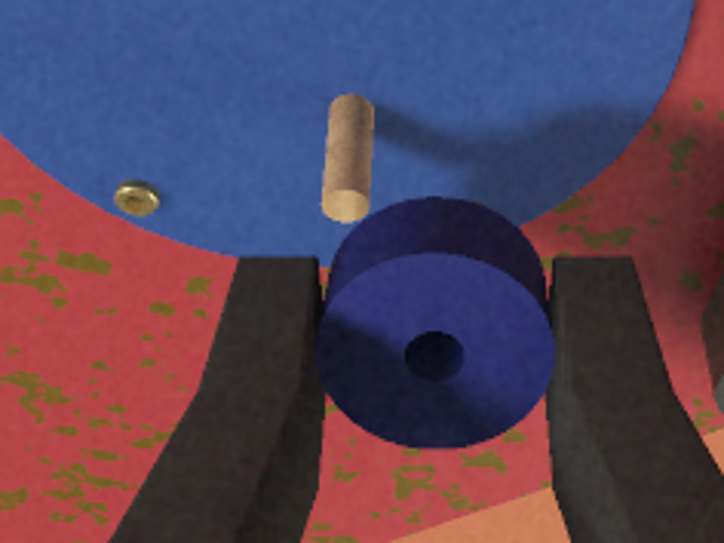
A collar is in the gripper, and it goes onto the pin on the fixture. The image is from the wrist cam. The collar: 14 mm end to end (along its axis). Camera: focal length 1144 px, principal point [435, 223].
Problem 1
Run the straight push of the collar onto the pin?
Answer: No. Swing the collar's rear end 2° to the right and 19° further from the camera, pivoting on its leading end. Shift the collar 12.6 mm to the left and 0.8 mm further from the camera. Then push it straight on.
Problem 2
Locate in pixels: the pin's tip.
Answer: [345, 206]
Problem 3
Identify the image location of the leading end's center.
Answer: [436, 293]
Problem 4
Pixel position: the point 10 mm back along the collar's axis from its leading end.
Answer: [435, 337]
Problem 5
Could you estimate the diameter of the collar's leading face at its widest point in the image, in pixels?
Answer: 219 px
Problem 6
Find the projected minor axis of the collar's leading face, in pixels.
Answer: 185 px
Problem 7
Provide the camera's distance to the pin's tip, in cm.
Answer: 15.8 cm
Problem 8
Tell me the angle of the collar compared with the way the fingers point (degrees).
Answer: 16°
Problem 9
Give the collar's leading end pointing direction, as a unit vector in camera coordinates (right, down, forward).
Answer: [0.02, -0.48, 0.88]
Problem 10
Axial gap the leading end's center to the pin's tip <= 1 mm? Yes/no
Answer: No
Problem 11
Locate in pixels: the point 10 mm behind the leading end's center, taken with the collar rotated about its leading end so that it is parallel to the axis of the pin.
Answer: [437, 356]
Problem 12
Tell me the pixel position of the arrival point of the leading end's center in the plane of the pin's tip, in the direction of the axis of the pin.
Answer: [436, 205]
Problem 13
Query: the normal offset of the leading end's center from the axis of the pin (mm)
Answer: 12.6 mm
